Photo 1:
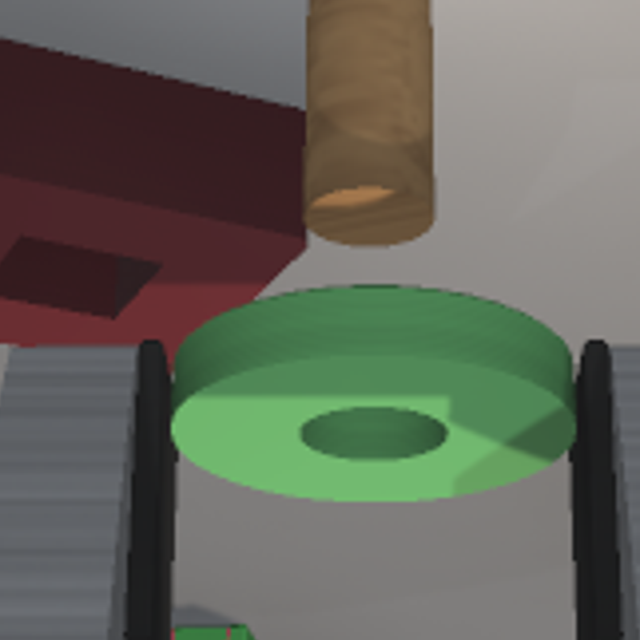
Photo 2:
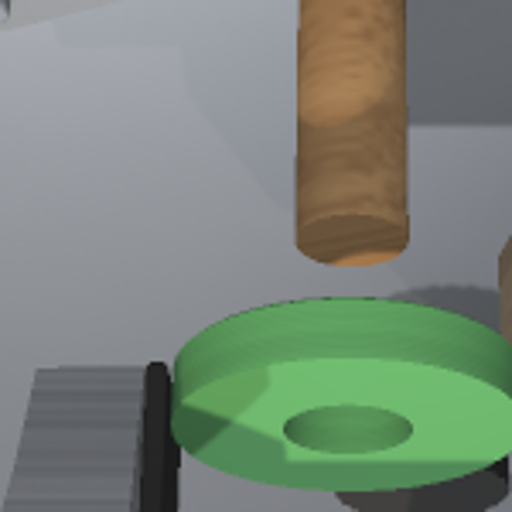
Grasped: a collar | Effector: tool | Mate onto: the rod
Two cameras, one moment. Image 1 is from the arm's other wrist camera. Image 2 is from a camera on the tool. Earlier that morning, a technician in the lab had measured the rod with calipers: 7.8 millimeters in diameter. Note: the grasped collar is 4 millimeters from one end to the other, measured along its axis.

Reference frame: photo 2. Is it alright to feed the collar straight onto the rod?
Yes. It's lined up and straight, so guide it straight on.

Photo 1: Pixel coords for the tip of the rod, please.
[369, 218]

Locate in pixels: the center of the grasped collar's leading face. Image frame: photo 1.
[373, 367]

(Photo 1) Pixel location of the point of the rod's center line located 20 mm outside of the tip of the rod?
[369, 536]

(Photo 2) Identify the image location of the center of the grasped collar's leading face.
[348, 371]

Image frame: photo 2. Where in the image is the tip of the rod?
[351, 241]

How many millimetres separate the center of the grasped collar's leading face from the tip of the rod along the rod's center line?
10 mm

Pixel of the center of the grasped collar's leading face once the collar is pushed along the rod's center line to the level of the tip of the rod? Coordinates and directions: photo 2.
[348, 241]

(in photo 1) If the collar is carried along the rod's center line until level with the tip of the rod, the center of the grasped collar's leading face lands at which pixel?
[373, 218]

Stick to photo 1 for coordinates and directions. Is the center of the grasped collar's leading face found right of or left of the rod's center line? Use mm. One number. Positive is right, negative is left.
0
